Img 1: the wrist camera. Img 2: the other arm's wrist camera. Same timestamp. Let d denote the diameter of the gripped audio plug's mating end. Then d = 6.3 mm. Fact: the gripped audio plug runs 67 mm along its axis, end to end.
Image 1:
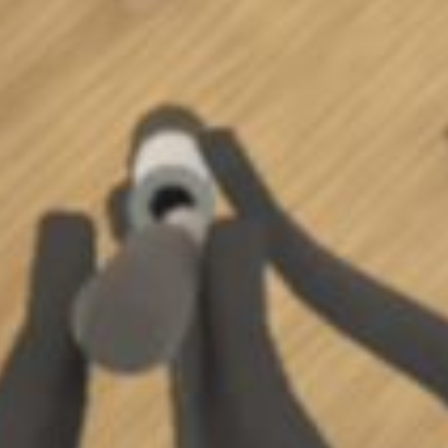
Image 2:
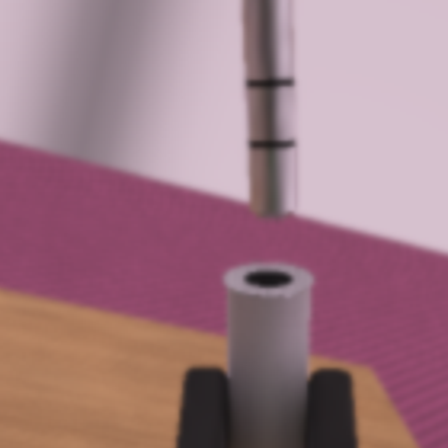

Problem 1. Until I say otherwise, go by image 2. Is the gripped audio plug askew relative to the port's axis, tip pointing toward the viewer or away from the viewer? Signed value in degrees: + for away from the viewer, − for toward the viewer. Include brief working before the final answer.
If it were straight, the gripped audio plug would be seen about 73° from end-on
It's seen about 80° from end-on
Its tail end leans 80 - 73 = 7° away from the viewer, so its tip points toward the viewer
Answer: -7
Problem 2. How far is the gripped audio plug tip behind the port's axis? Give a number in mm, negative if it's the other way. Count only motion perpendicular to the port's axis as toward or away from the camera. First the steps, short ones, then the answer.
Image 2: tip at [274, 216], port at [268, 279]
Image 1: tip at [185, 231], port at [172, 206]
Let g be the gap along the axis, d the offset away from image 2's camera, and s the offset to the right in image 2
s ≈ 0.7 mm
In image 2 it looks 8.3 mm out along the axis: 0.94 g + 0.35 d = 8.3
In image 1 it looks 3.4 mm out along the axis: 0.21 g - 0.85 d - 0.48 s = 3.4
Solving: g = 9.6 mm, d = -2.0 mm
Answer: -2.0
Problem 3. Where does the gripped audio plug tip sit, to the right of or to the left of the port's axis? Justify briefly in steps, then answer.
Tip at [274, 216], port at [268, 279]
Gap along the axis ≈ 9.6 mm
Pushed straight in, it lands at [273, 284]
Its miss has a component of 5.1 px to the right
Scale that way ≈ 7.31 px/mm
Offset = 5.1 / 7.31 = 0.7 mm
Answer: Right
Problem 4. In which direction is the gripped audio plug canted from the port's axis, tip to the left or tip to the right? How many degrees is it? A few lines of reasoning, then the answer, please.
Tip at [274, 216]
20 mm back along its center line: [269, 57]
If it were straight, that would be at [276, 59]
The difference has a component of 6.9 px to the left
At about 8.04 px/mm, that's 6.9 / 8.04 = 0.9 mm
Its tail end leans asin(0.9 / 20) = 3° that way, so its tip points to the right
Answer: Right, 3°
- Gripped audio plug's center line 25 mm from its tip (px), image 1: [166, 260]
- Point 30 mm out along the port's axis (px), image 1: [174, 258]
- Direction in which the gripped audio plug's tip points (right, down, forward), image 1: [0.07, -0.14, 0.99]
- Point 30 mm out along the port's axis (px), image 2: [270, 52]
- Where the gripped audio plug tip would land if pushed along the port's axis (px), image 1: [184, 215]
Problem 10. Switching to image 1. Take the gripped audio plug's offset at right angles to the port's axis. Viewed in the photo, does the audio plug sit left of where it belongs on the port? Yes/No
No
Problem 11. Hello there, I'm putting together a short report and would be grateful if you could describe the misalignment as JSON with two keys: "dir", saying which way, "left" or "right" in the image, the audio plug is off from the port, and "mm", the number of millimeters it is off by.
{"dir": "right", "mm": 1.6}
